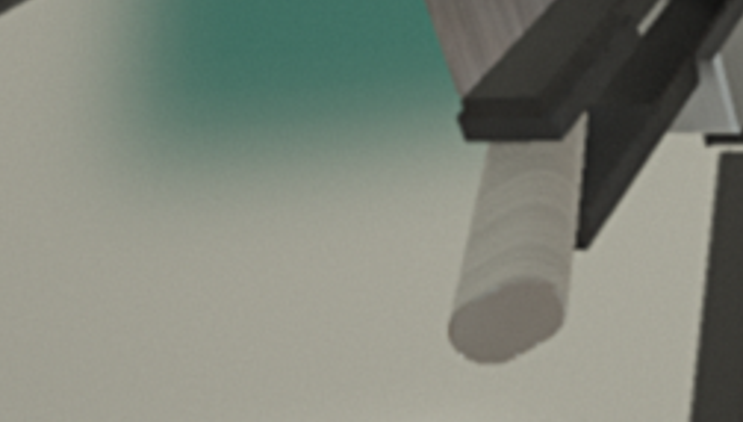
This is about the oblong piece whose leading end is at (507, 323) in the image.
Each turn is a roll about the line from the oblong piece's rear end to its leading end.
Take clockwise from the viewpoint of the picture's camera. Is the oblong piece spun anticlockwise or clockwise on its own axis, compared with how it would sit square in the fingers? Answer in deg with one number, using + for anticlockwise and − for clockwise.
19.8
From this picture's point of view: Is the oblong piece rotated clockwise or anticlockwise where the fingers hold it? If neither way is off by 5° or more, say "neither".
Anticlockwise
